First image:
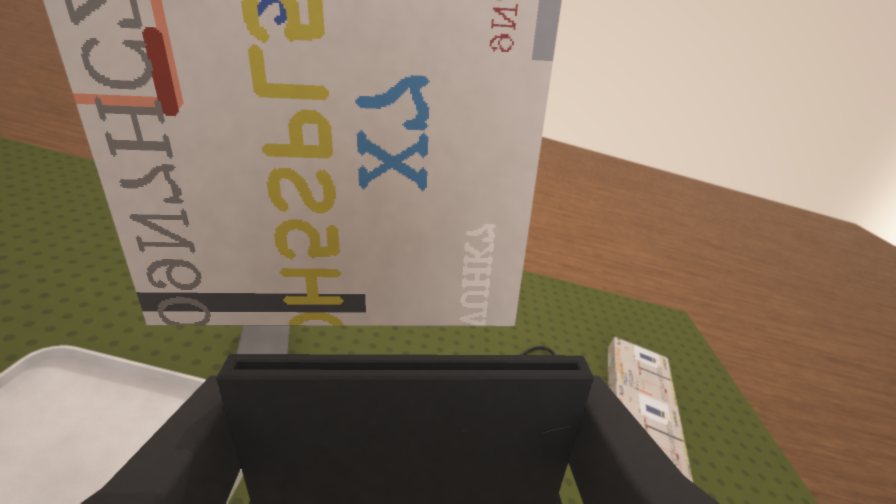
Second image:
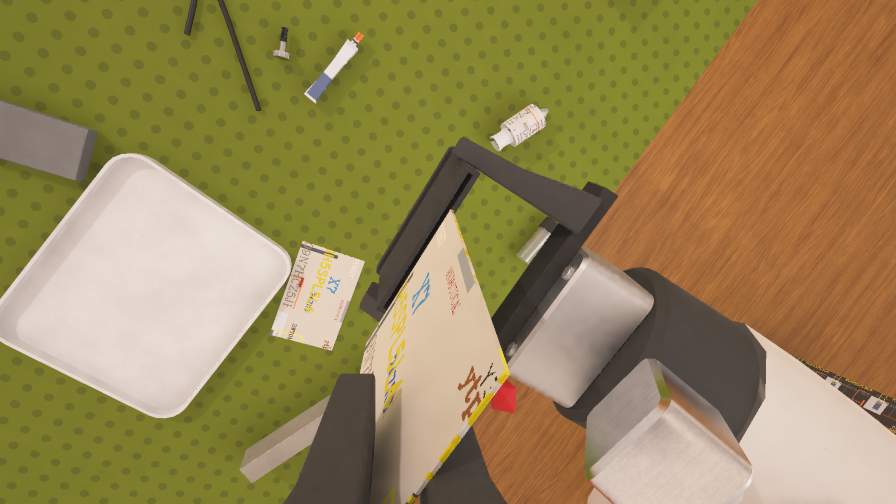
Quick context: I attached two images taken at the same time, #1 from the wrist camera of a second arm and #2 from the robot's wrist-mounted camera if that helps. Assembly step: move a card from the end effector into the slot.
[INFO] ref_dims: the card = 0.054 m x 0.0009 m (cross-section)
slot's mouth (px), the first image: (412, 364)
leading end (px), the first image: (337, 324)
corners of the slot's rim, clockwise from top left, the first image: (241, 360), (572, 361), (575, 368), (237, 368)
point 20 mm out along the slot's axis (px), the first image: (414, 256)
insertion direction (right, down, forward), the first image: [-0.06, 0.87, 0.49]
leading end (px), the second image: (407, 279)
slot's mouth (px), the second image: (426, 244)
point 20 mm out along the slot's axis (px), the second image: (430, 266)
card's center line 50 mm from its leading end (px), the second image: (403, 369)
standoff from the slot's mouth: 7.5 mm
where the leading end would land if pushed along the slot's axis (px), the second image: (407, 271)
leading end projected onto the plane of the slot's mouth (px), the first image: (340, 361)
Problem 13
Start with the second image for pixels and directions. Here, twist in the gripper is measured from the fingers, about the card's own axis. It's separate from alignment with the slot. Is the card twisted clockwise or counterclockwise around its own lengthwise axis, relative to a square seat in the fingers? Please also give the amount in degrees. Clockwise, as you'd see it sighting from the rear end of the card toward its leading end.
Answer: clockwise, 29 degrees
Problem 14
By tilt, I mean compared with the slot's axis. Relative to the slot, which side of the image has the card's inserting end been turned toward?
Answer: Right
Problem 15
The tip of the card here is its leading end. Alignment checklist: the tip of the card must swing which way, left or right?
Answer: left
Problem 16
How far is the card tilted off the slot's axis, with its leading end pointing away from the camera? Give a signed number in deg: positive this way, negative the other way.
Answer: 1
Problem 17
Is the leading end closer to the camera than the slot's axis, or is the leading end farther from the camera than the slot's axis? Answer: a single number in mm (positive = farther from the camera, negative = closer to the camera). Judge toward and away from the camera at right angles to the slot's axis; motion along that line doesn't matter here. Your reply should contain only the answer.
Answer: 8.6
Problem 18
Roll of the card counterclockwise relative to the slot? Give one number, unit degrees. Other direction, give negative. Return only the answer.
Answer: 0
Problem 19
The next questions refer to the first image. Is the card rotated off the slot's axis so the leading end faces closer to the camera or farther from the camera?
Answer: closer
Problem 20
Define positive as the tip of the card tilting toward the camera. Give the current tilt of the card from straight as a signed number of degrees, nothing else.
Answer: 3
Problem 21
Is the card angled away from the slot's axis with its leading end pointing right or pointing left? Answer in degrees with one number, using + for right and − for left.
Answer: 0
